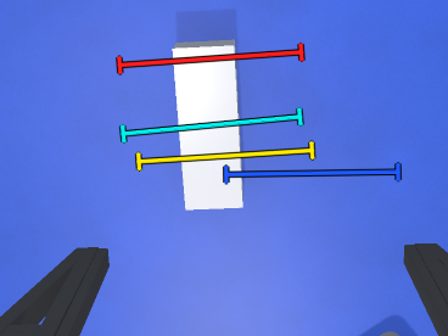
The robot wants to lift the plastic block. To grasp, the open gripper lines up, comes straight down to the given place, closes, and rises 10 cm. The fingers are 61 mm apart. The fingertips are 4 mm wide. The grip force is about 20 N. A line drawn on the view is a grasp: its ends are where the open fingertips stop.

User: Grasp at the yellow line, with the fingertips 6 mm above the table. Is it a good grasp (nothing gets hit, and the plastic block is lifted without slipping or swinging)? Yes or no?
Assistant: Yes
